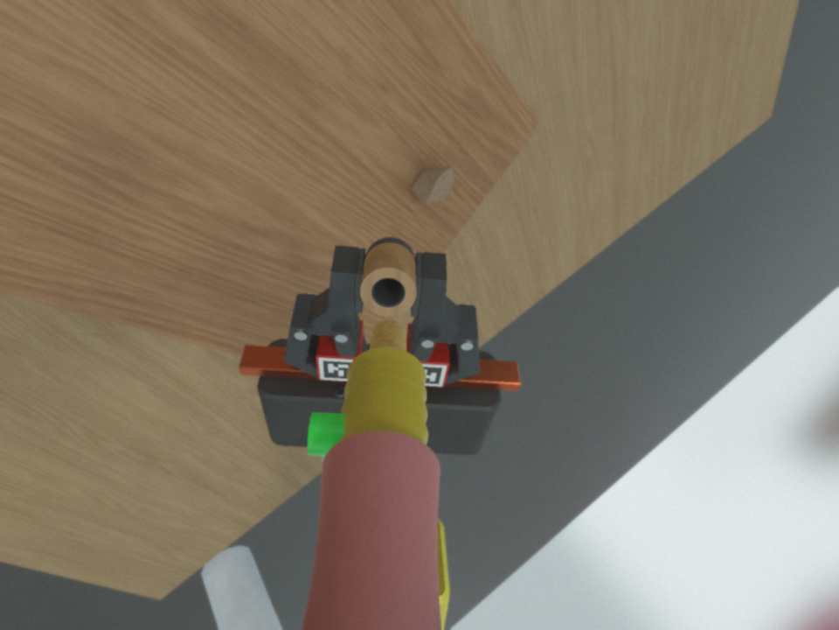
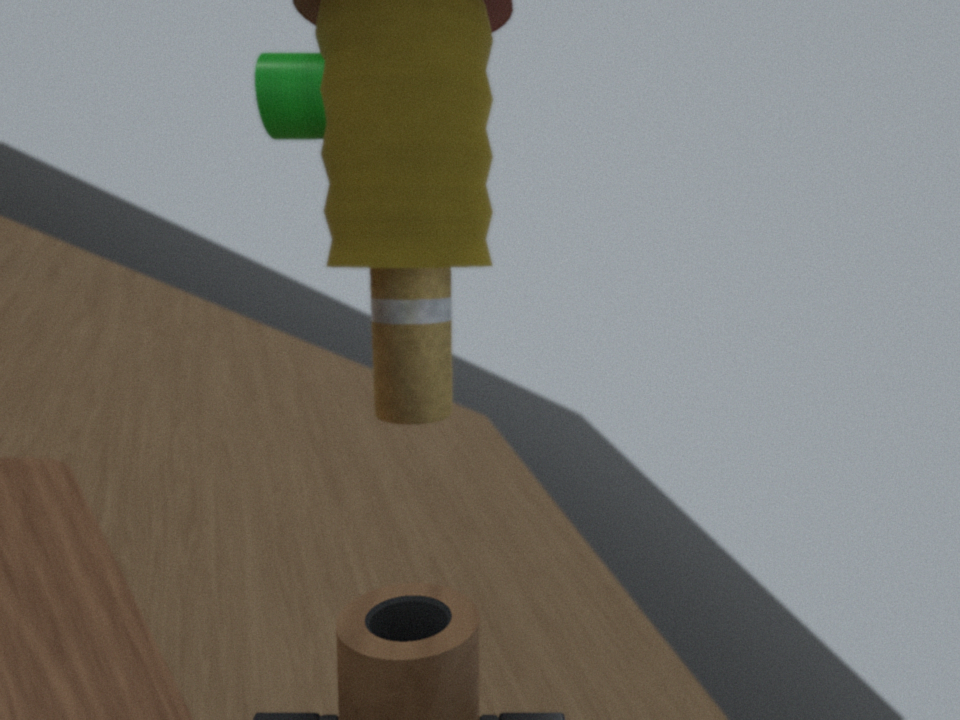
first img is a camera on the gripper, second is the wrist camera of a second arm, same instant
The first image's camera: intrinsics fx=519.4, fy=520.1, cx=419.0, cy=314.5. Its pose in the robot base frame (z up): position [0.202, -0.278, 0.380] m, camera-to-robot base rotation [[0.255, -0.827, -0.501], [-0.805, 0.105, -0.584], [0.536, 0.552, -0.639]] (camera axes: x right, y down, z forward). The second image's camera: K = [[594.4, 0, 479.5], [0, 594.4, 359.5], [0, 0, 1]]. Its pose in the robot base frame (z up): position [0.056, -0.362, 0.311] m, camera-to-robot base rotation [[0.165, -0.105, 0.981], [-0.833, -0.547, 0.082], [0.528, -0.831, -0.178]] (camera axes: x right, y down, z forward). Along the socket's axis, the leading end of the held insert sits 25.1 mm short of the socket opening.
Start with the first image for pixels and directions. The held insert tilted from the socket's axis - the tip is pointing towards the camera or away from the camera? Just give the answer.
towards
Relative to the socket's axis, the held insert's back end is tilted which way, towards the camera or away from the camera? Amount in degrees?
4 degrees away
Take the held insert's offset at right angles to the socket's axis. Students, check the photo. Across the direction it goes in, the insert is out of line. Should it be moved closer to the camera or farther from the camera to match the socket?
Farther
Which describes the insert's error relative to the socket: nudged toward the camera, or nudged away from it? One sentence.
It's nudged toward the camera.
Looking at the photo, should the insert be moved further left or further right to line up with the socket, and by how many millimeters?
Further left, 1 mm
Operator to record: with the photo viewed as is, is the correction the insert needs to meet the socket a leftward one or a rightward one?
Leftward
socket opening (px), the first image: (388, 292)
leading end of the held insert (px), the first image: (388, 333)
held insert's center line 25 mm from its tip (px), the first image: (385, 399)
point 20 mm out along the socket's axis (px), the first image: (386, 327)
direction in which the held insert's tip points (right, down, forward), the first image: [-0.01, -0.58, 0.81]
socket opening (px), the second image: (408, 616)
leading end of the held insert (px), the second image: (413, 414)
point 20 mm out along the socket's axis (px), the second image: (406, 459)
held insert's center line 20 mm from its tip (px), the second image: (410, 247)
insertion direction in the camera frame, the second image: [0.00, 0.99, 0.11]
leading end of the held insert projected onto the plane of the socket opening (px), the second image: (416, 610)
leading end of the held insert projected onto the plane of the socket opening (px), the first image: (391, 288)
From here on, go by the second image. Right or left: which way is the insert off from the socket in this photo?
It's off to the right.
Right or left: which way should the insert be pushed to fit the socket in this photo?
It should be pushed to the left.
